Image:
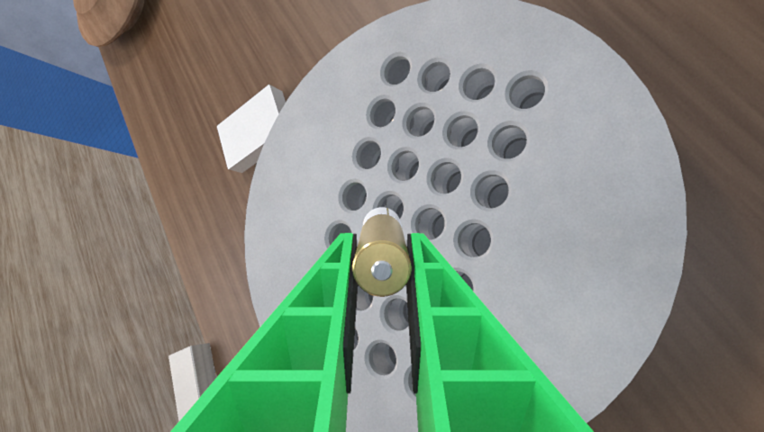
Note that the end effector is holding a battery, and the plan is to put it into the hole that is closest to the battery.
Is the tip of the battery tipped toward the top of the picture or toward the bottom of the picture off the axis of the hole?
Up
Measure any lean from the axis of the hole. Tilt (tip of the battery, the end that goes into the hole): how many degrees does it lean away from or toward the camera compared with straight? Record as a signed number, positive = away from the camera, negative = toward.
33°
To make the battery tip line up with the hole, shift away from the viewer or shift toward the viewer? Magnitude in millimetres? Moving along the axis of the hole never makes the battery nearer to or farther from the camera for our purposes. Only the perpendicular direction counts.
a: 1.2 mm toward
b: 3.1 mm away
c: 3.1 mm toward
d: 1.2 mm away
b
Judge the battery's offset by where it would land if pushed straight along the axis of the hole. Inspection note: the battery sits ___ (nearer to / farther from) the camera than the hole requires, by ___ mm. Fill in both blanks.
Nearer to, 3.1 mm
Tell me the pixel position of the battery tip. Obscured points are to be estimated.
(381, 225)
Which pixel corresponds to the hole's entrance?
(428, 223)
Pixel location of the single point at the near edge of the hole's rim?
(443, 226)
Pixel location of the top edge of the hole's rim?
(432, 207)
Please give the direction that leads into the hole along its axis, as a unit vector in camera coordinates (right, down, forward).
[0.49, 0.12, 0.86]
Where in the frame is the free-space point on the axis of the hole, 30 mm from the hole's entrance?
(387, 212)
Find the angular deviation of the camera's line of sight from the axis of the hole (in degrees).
24 degrees
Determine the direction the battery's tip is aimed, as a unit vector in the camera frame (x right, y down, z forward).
[0.00, -0.15, 0.99]
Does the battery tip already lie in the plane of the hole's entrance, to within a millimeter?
No
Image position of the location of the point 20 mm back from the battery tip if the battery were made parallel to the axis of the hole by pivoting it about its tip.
(340, 217)
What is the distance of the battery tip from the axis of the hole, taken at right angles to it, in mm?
5.0 mm
